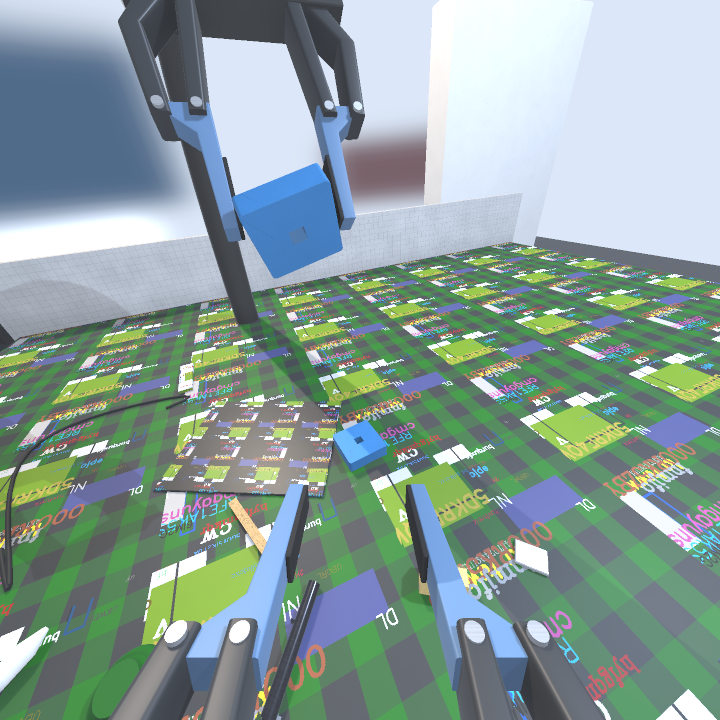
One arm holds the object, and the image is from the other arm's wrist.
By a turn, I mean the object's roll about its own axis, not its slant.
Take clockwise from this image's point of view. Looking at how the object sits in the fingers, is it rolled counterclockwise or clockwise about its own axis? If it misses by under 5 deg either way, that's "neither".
Counterclockwise
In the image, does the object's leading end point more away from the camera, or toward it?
Toward
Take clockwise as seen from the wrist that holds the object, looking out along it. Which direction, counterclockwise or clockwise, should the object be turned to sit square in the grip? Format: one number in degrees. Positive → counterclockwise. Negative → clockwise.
16
